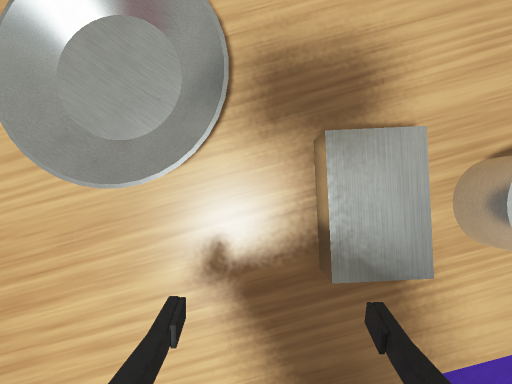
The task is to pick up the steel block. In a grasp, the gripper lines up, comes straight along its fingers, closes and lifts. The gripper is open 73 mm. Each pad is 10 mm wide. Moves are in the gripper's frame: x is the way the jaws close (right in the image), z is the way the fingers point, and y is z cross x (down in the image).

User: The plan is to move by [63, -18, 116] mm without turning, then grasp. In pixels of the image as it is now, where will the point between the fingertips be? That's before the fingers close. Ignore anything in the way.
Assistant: [359, 196]

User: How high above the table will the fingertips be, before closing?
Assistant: 11 mm

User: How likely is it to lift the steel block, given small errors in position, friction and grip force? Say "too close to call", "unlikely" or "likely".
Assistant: too close to call
